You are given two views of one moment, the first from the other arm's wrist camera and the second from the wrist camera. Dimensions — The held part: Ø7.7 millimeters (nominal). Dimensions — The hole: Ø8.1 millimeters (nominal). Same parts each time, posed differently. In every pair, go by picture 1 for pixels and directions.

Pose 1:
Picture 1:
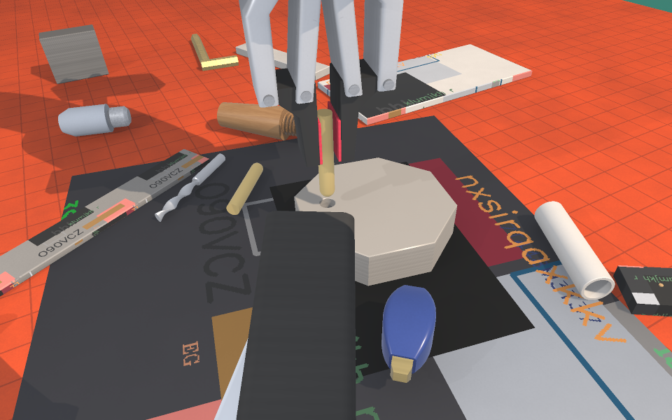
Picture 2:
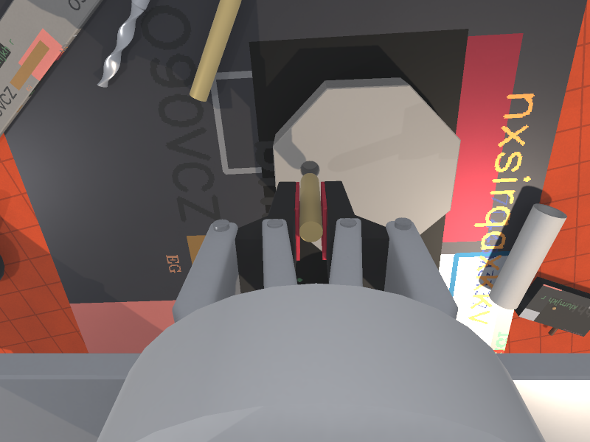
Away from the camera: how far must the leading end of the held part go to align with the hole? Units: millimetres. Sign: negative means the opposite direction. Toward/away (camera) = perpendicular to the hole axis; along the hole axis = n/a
2
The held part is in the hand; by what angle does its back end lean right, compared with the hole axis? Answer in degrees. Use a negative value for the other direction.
0.0
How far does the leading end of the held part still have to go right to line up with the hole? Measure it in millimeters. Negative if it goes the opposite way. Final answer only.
0

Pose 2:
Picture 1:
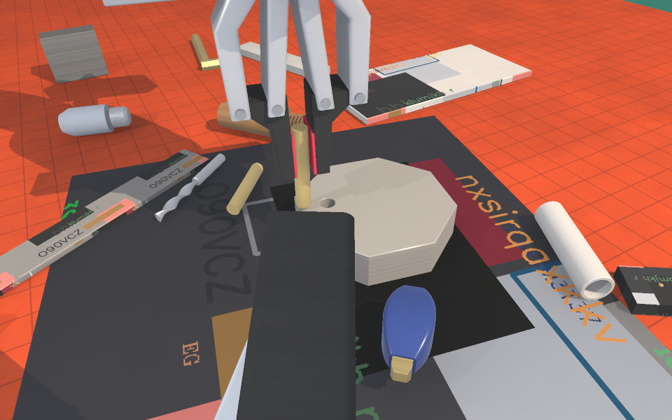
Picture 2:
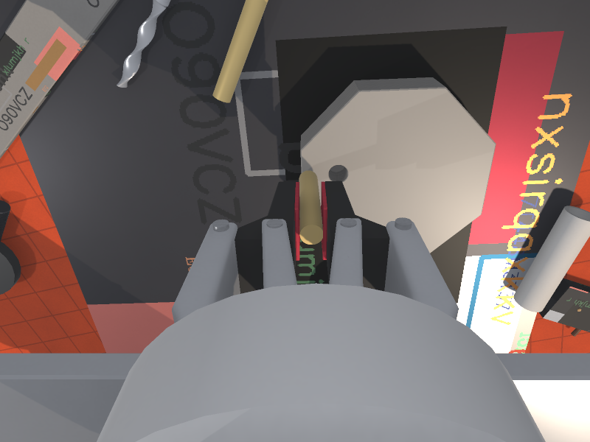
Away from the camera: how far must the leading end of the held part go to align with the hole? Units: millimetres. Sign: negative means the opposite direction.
3
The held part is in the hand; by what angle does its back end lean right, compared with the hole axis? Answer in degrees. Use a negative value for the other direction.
1.2
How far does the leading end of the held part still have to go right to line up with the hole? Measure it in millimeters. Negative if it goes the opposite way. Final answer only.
12

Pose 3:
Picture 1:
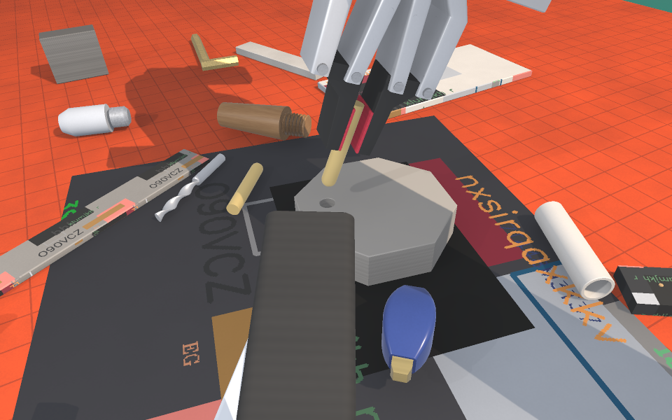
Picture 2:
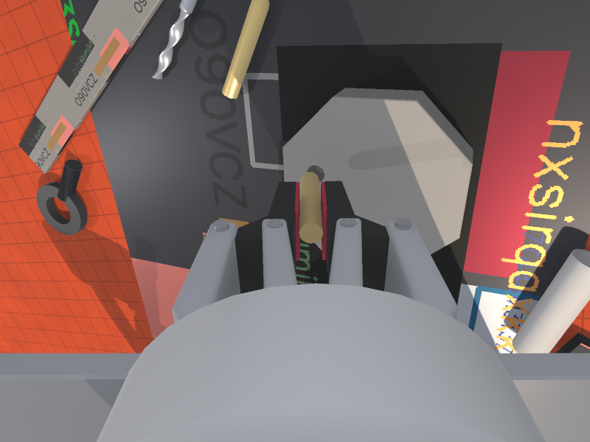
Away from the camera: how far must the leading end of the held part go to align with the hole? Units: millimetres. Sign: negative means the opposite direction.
-2
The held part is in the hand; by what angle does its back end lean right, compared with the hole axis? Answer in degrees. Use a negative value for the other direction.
19.4
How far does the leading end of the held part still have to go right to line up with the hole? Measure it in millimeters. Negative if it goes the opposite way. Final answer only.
0

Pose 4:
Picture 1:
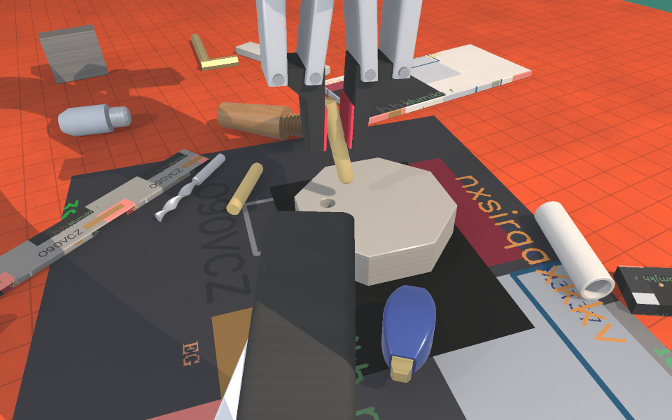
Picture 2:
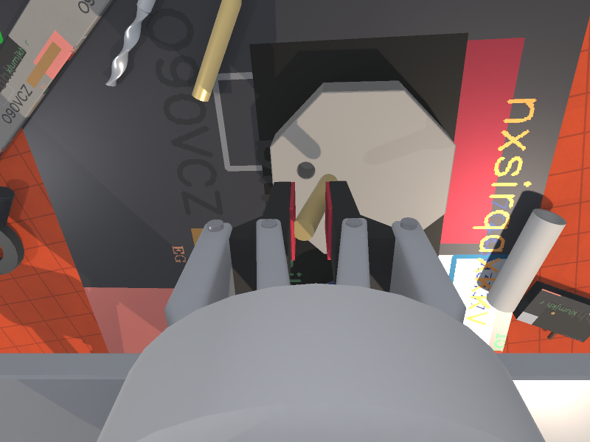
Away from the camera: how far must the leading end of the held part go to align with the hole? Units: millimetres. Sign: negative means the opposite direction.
-3
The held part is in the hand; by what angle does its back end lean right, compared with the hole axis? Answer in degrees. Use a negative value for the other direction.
-10.7
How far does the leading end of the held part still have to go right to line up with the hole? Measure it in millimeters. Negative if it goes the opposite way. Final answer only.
-11

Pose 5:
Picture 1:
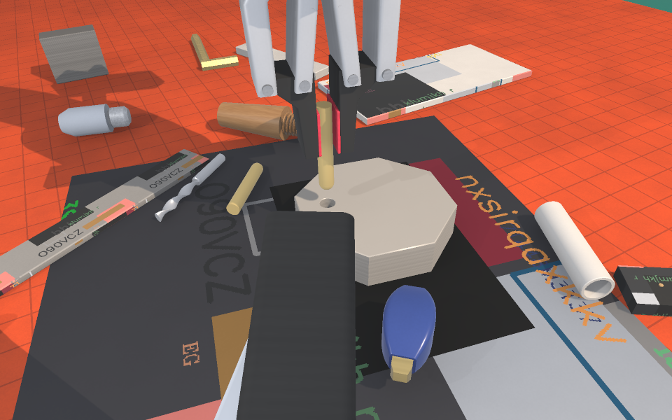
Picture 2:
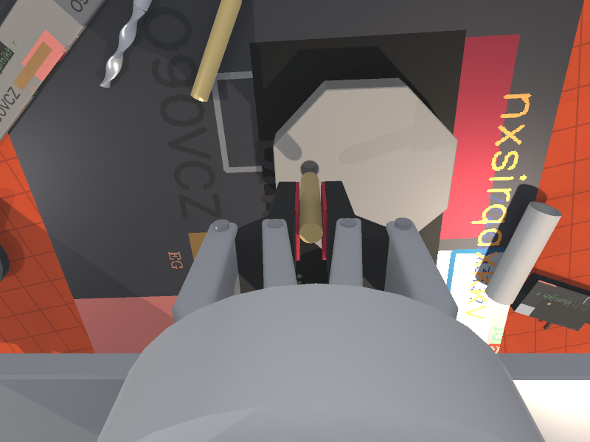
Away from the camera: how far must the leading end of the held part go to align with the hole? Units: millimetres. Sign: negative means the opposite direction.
0
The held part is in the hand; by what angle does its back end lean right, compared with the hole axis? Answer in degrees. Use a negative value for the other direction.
0.0
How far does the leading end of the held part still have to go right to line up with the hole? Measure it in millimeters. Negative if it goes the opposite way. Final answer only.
0

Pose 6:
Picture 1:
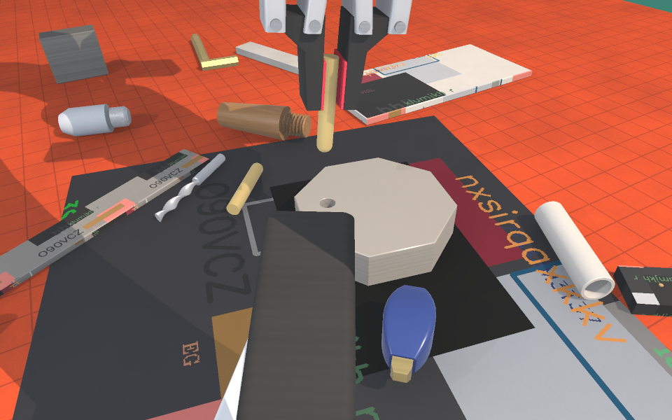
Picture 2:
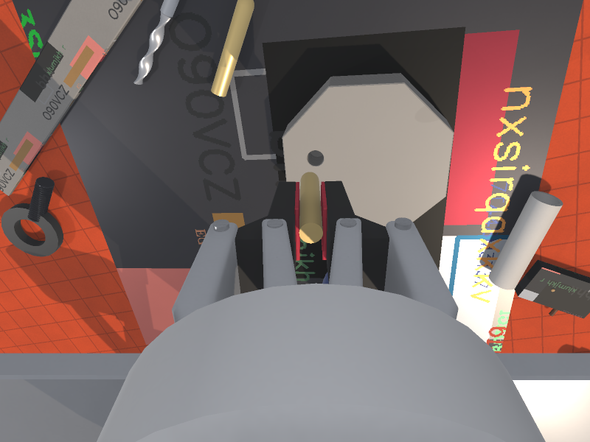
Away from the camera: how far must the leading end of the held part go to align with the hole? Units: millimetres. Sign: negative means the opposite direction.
-3
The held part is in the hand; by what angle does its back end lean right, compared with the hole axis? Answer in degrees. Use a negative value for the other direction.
5.6
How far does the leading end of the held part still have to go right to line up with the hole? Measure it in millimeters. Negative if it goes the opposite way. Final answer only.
1
